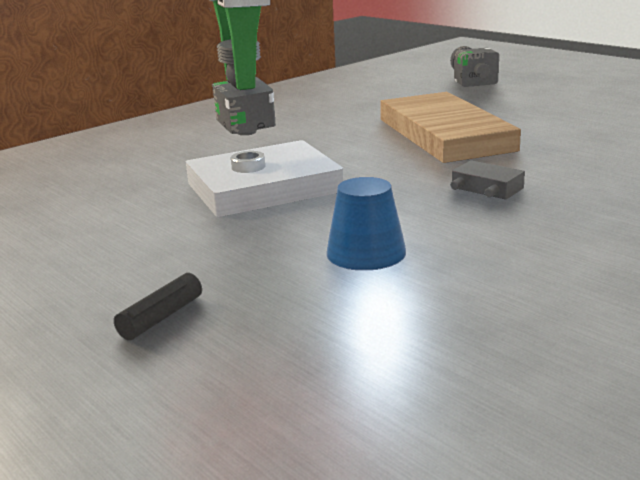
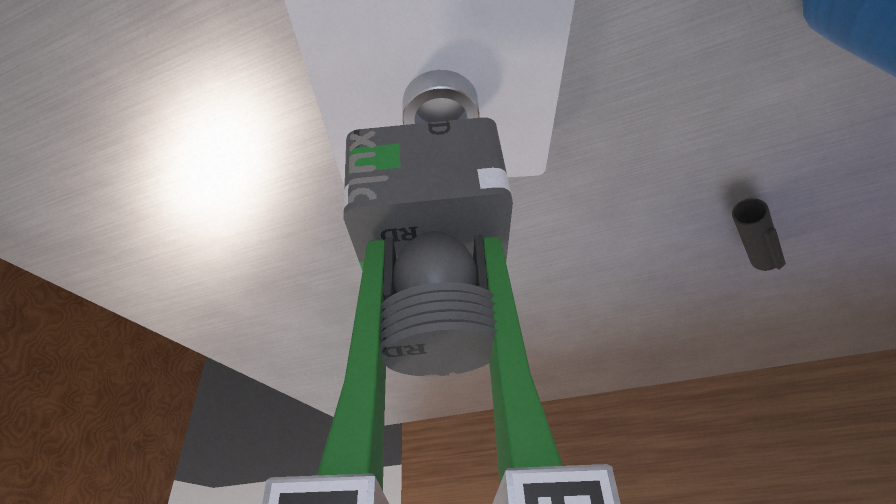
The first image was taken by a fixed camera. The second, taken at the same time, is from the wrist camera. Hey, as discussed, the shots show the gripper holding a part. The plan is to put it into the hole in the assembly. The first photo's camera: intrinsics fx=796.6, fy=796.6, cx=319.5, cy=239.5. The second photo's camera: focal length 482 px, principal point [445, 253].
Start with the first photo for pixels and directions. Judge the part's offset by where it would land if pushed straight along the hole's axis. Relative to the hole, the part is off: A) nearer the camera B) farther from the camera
B
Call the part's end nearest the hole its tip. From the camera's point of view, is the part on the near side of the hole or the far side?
The far side.
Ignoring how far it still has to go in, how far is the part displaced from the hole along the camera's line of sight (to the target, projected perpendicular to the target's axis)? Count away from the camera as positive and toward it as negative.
+5.8 mm
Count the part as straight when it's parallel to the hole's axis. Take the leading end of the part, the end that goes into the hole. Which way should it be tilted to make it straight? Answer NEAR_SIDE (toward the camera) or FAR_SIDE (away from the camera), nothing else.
NEAR_SIDE
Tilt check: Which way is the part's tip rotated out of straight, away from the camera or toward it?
The tip is rotated 3.2° away from the camera.
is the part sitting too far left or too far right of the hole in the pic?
too far right
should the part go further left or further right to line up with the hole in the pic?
further left
